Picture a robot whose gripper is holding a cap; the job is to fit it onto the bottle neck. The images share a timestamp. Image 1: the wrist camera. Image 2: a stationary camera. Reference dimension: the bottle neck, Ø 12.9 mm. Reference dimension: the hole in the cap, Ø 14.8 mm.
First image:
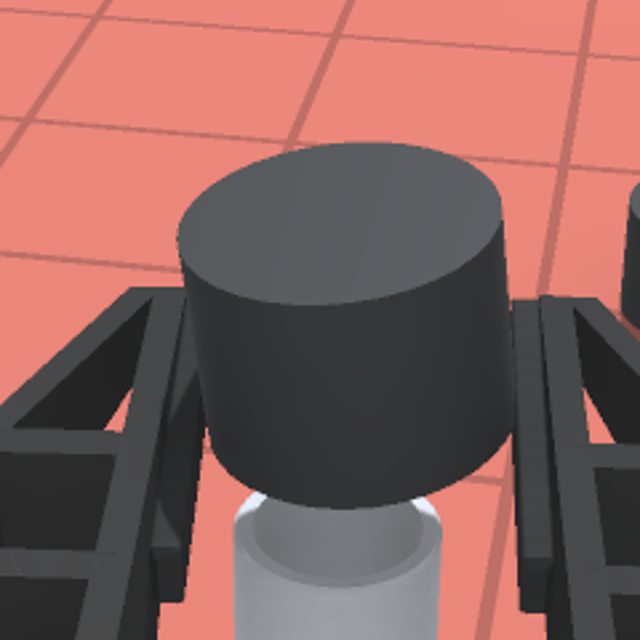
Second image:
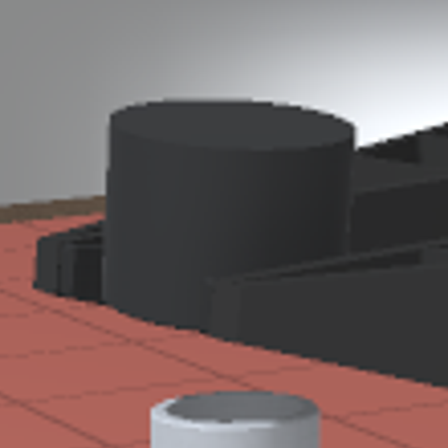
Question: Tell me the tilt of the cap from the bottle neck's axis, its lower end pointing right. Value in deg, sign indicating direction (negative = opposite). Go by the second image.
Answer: -5

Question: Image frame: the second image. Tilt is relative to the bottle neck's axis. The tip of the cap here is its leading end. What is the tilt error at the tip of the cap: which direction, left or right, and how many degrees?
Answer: Left, 5°

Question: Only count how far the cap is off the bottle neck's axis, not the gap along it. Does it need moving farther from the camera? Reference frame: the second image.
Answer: No.

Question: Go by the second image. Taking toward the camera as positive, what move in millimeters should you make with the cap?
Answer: 1.1 mm

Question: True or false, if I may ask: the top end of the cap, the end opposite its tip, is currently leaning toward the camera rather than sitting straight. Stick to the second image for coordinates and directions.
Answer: True

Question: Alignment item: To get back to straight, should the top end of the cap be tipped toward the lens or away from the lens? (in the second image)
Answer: The top end should be tipped 5° away from the lens.

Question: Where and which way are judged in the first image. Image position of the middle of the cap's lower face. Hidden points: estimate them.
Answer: (362, 418)

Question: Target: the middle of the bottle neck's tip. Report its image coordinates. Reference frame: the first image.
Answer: (337, 525)

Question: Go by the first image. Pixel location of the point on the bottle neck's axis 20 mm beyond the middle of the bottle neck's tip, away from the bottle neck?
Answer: (342, 241)

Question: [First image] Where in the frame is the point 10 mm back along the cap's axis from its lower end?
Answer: (345, 275)

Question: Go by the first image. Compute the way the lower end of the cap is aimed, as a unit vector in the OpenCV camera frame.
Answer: [0.11, 0.85, 0.51]

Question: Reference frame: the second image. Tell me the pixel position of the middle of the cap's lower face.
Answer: (221, 302)

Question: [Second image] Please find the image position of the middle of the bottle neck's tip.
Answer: (234, 407)

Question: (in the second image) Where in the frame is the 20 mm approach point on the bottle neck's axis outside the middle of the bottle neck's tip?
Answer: (228, 145)

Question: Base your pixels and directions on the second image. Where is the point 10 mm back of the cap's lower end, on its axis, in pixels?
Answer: (229, 173)

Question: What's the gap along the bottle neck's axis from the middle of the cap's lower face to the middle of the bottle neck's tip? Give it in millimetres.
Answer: 8.0 mm

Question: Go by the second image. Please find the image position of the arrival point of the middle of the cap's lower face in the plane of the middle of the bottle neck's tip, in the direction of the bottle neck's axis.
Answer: (224, 404)

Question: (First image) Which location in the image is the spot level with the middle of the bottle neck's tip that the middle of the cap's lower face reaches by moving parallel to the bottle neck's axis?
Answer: (359, 526)

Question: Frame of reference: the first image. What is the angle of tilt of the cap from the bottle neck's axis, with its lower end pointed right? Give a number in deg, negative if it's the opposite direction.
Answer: 7

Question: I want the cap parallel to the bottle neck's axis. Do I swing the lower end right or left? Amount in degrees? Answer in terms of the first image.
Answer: Left, 7 degrees

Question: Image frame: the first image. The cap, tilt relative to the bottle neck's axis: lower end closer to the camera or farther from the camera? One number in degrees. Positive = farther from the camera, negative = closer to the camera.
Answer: 1
